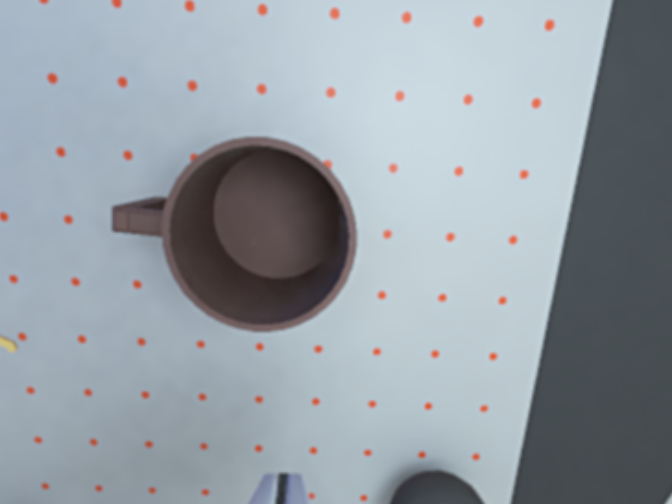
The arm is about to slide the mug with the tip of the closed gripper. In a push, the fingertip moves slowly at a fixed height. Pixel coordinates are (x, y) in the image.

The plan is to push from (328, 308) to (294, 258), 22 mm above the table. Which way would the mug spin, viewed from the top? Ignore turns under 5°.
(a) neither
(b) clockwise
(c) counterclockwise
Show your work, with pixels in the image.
In the image, it goes mostly up.
The center of mass is at (261, 222). Projected to the push's height, it's at (264, 218).
The push's line passes through the center of mass.
Pushing up, through the center of mass, slides it with almost no turn.
Answer: a
